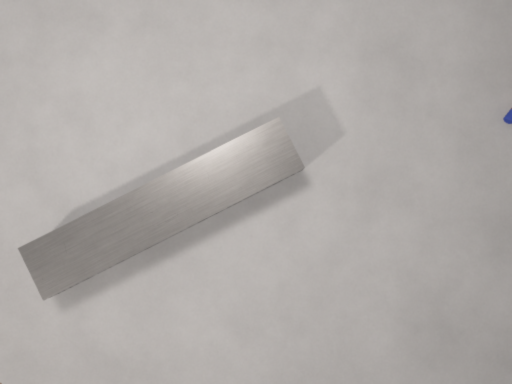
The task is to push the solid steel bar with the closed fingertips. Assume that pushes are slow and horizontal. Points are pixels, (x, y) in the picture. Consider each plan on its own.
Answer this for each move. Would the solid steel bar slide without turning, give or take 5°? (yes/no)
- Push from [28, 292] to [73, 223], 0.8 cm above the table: no
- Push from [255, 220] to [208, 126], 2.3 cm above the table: no
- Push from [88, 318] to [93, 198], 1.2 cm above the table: no
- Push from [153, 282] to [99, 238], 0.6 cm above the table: no
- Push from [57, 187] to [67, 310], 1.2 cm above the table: no
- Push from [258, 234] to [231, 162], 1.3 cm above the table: no
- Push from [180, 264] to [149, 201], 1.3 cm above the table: no
